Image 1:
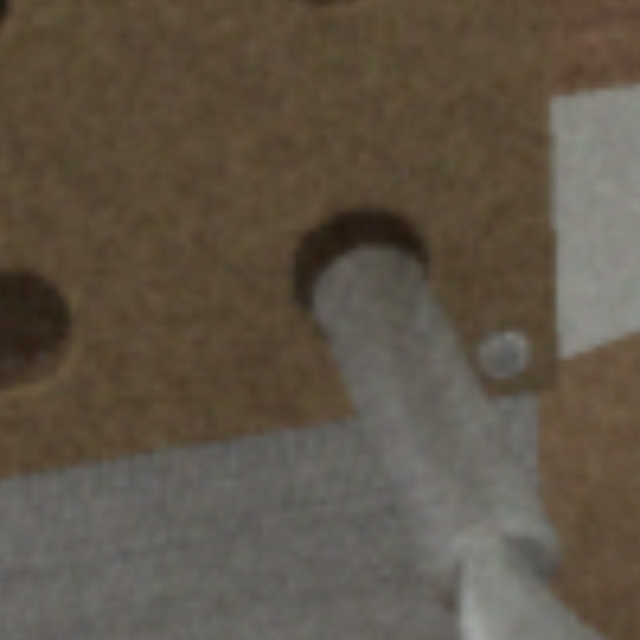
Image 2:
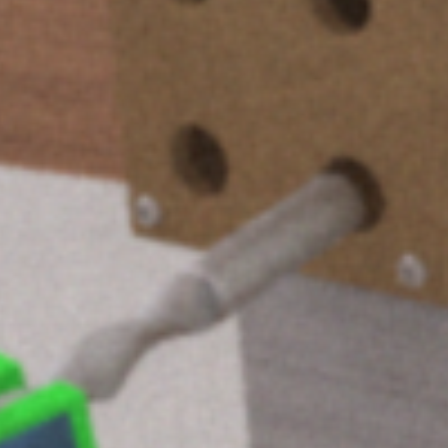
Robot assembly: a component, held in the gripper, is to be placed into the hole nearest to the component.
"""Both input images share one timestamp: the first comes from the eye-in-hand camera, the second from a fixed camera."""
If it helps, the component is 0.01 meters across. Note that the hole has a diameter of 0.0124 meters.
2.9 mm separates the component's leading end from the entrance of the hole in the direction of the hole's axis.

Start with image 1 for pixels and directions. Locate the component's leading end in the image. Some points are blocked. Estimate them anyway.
x=366, y=287
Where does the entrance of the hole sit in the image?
x=363, y=275
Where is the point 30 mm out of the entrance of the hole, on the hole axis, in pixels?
x=411, y=455
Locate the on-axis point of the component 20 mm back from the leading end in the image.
x=426, y=415
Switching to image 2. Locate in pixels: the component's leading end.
x=339, y=200
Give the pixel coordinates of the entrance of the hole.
x=351, y=197
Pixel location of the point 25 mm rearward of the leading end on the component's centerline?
x=254, y=259
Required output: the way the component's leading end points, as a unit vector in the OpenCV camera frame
[0.41, -0.50, 0.76]
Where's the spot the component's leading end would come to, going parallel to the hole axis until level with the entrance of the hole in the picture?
x=351, y=195
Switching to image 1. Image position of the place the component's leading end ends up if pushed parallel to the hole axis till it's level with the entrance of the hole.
x=362, y=272
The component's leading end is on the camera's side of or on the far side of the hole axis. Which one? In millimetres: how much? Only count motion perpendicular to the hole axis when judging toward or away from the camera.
0 mm
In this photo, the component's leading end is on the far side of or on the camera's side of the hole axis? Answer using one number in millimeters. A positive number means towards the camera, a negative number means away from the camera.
0
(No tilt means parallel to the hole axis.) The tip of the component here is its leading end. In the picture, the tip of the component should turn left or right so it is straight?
right
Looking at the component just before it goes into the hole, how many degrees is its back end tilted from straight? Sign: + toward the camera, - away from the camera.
-5°
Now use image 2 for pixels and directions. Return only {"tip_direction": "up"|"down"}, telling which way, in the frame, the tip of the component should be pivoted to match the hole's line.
{"tip_direction": "down"}
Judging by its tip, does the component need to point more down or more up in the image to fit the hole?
down
